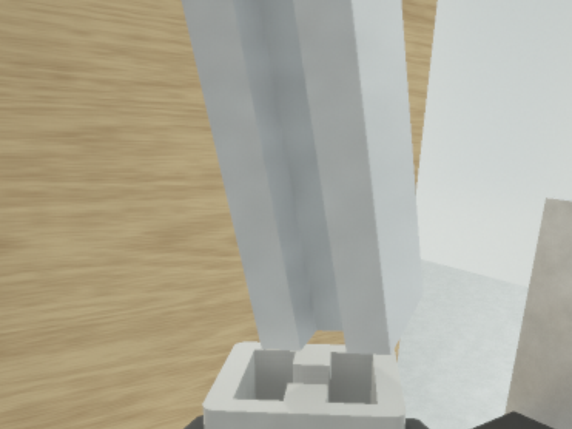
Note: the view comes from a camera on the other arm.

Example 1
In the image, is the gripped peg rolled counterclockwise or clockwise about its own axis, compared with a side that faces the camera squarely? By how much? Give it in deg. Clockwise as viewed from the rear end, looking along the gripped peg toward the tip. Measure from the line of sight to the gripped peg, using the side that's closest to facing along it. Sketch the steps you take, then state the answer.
Across its tip, its midline runs from (288, 319) to (408, 322)
Square to the camera, that would run from (282, 330) to (409, 310)
So it's rolled about 23° clockwise
Answer: Clockwise, 23 deg
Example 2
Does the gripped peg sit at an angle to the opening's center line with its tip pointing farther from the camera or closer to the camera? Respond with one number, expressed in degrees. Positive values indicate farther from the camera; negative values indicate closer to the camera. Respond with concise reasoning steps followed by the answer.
If it were straight, the gripped peg would be seen about 73° from end-on
It's seen about 65° from end-on
Its rear end leans 73 - 65 = 8° closer to the camera, so its tip points farther from the camera
Answer: 8
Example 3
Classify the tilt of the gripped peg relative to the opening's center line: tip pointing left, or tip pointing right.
Right
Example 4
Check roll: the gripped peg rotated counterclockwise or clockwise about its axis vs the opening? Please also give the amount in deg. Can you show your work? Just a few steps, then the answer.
Across its tip, its midline runs from (288, 319) to (408, 322)
Matched to the opening, that would run from (283, 328) to (410, 312)
So it's rolled about 19° clockwise
Answer: Clockwise, 19 deg
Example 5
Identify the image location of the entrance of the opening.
(309, 374)
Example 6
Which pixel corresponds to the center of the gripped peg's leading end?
(345, 320)
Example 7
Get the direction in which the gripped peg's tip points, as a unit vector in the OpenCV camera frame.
[0.15, 0.86, 0.49]
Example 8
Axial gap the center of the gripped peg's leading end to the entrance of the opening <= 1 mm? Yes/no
No
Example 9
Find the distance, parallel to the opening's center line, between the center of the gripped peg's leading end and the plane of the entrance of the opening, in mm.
9.8 mm
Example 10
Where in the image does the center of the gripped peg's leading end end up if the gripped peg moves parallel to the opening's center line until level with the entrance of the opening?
(344, 371)
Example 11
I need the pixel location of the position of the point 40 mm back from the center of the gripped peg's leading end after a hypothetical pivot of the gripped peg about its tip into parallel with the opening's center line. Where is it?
(354, 67)
